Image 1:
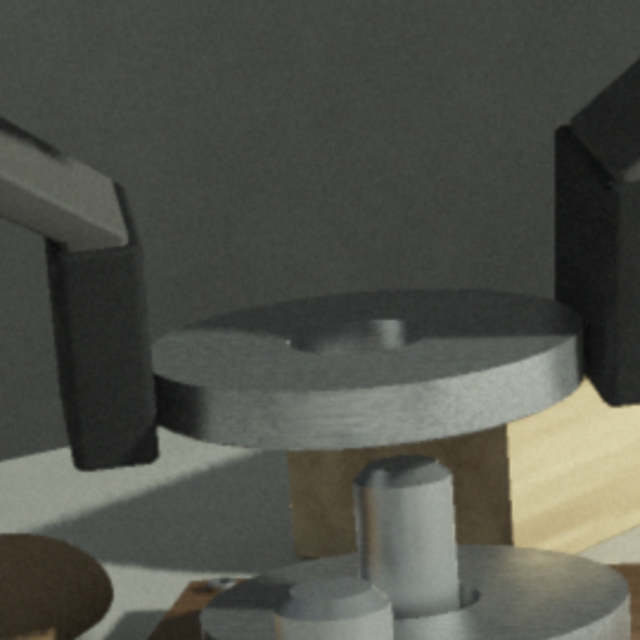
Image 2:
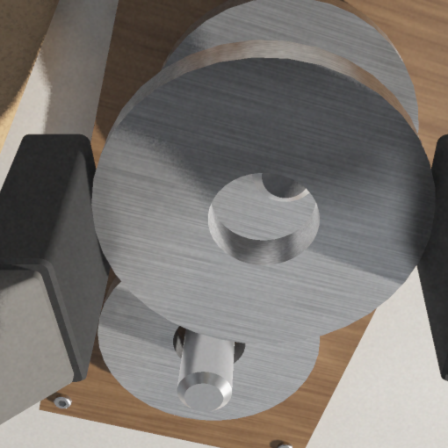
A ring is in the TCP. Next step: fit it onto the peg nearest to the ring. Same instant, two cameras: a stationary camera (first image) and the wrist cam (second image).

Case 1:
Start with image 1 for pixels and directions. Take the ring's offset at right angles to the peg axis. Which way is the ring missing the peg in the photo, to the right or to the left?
It's missing it to the left.

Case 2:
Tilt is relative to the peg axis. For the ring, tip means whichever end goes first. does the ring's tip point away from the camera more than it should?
yes

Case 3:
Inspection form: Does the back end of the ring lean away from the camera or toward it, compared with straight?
The back end leans 3° toward the camera.
